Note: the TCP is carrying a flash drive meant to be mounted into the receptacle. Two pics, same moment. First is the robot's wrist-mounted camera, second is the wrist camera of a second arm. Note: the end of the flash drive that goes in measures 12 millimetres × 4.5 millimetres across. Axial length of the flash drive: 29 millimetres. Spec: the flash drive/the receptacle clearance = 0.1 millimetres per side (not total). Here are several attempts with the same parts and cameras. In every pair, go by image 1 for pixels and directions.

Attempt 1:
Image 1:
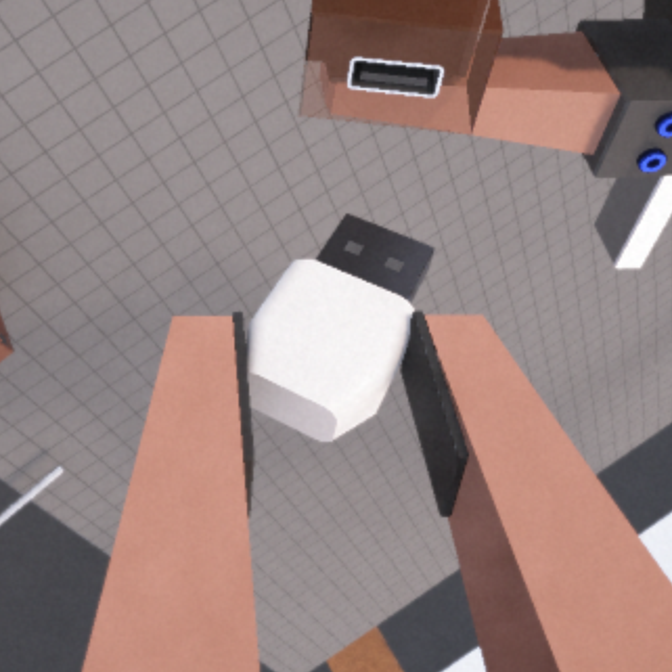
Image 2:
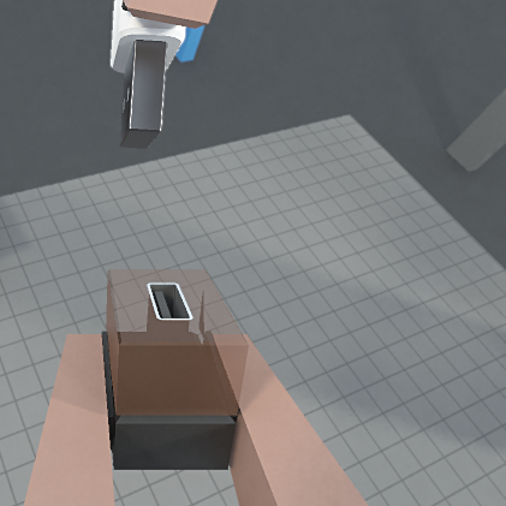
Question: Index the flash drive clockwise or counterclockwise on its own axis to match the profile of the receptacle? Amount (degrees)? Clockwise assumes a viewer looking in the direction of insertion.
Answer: 0.0°
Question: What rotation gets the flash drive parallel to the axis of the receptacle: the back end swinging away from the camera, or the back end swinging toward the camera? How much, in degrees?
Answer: Away, 7.3°
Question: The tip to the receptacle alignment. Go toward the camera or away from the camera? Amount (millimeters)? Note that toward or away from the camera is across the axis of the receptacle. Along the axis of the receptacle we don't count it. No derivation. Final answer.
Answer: Toward, 6.2 mm
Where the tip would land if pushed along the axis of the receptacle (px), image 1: (387, 111)

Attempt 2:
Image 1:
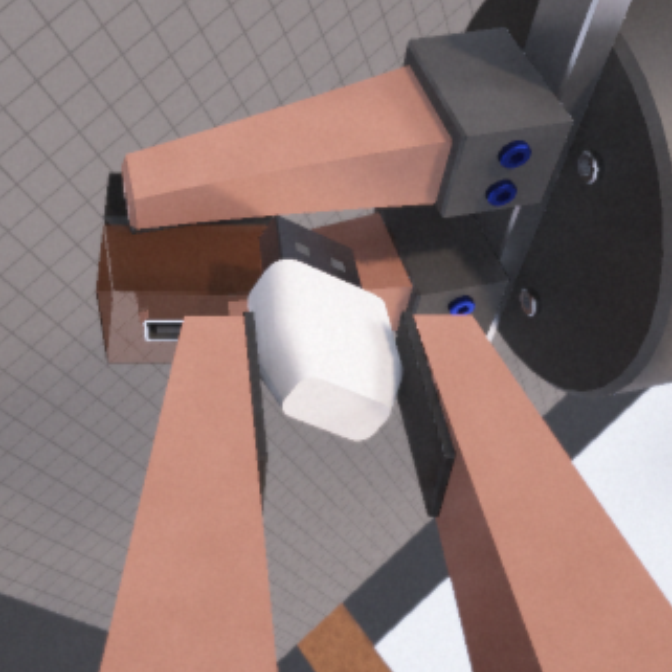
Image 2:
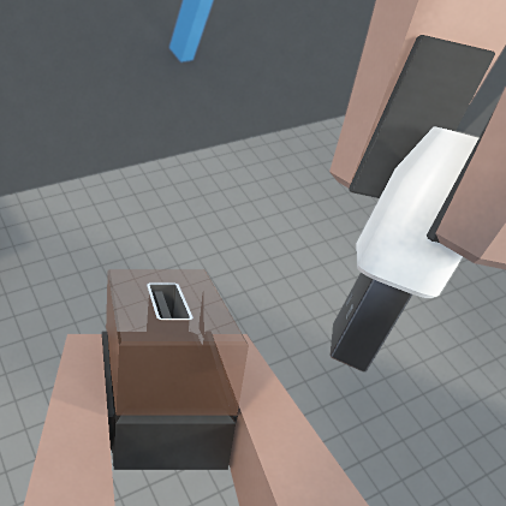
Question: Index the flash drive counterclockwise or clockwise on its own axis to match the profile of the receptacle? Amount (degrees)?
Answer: Counterclockwise, 28.8°
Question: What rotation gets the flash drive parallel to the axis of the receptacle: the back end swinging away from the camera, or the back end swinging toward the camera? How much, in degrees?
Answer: Away, 13.7°
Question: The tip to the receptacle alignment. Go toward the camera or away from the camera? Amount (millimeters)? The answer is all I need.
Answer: Away, 21.0 mm
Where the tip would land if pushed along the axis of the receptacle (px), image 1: (305, 236)

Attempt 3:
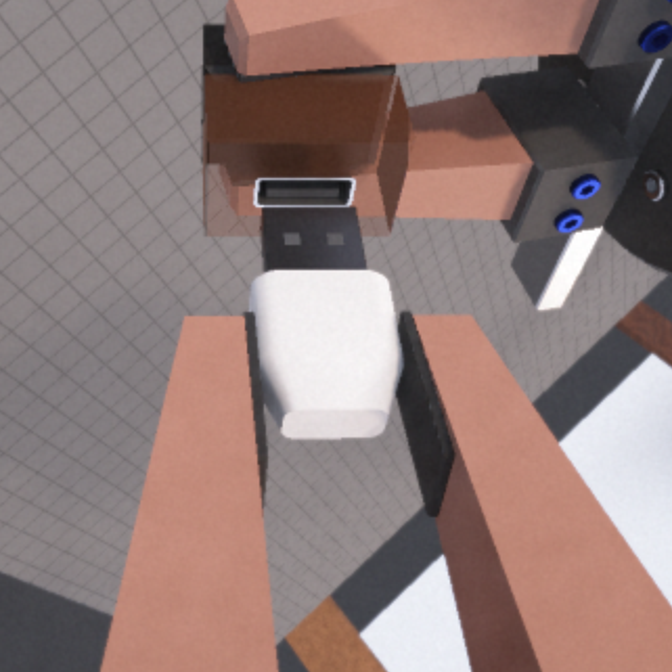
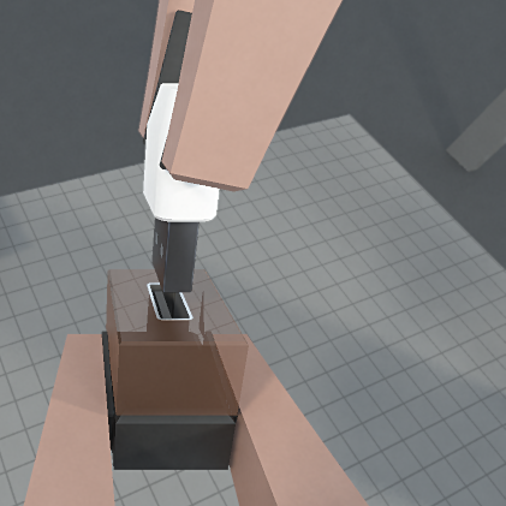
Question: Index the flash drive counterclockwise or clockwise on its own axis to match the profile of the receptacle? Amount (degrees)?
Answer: 0.0°
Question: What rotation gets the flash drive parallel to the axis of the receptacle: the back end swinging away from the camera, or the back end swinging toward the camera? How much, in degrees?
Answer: 0.0°
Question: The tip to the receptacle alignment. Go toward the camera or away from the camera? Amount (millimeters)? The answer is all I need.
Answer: 0.0 mm
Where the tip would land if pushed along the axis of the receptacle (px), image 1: (304, 192)

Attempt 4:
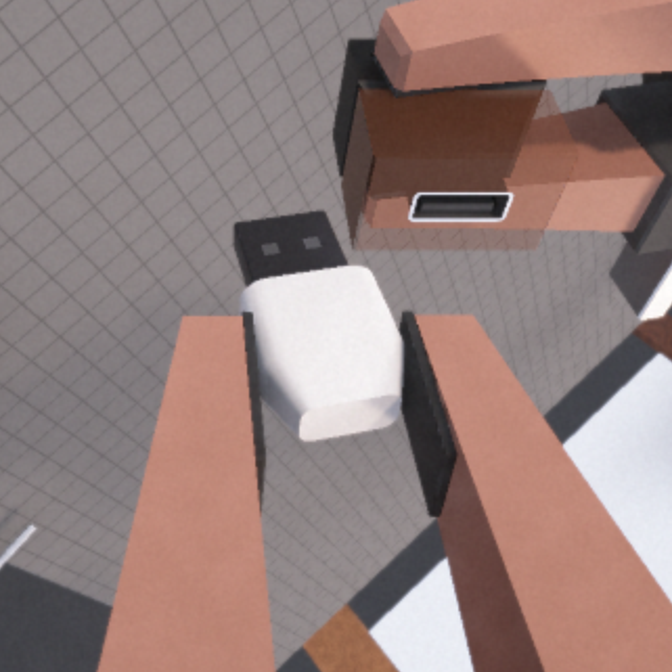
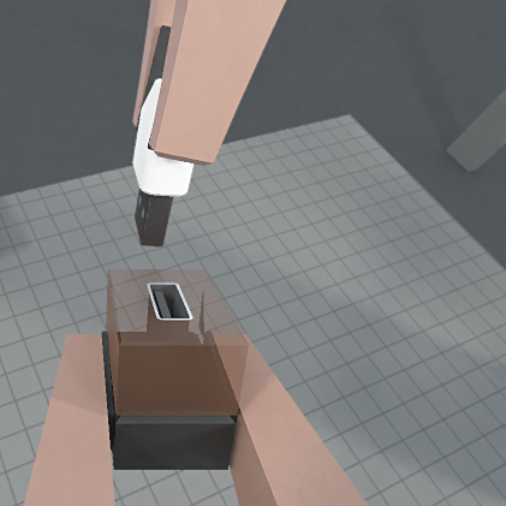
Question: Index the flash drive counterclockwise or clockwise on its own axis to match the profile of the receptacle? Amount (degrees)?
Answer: Clockwise, 1.0°
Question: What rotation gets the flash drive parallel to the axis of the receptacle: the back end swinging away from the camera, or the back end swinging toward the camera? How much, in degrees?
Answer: Away, 1.9°
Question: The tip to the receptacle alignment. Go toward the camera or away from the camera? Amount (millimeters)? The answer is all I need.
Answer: Away, 6.4 mm
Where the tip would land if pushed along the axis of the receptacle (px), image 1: (276, 208)

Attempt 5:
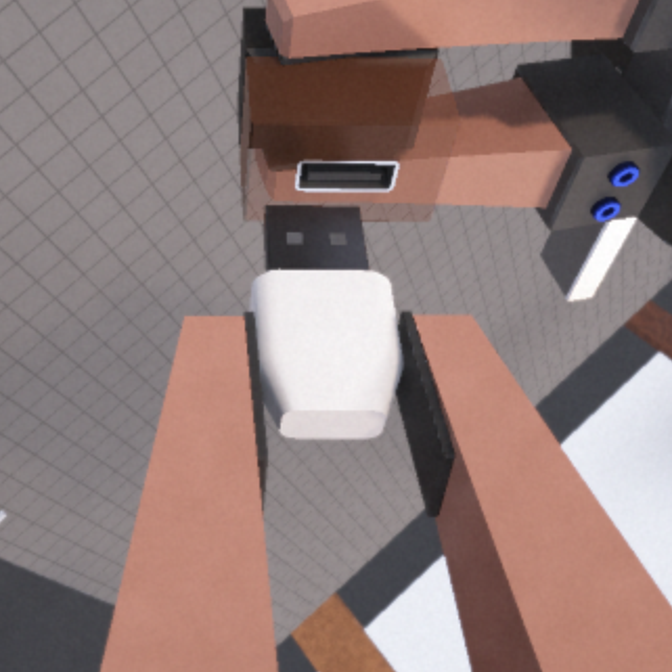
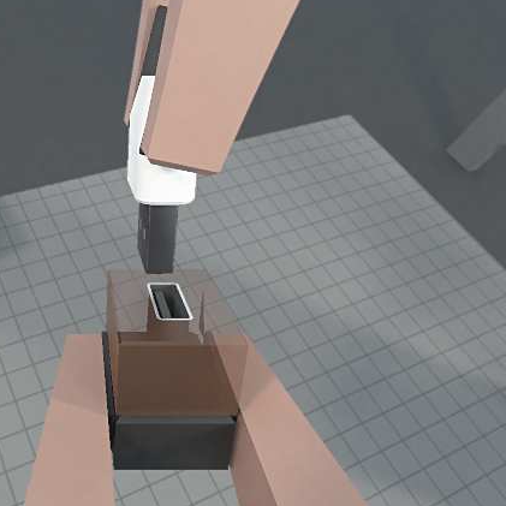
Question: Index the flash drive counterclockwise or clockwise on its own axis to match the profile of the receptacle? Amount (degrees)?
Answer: 0.0°
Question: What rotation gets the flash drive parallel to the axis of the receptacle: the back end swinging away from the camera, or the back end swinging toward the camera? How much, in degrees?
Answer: Toward, 0.2°
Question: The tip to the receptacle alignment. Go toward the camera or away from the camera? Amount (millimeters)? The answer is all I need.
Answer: Toward, 0.9 mm
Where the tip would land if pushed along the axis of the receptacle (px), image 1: (307, 186)
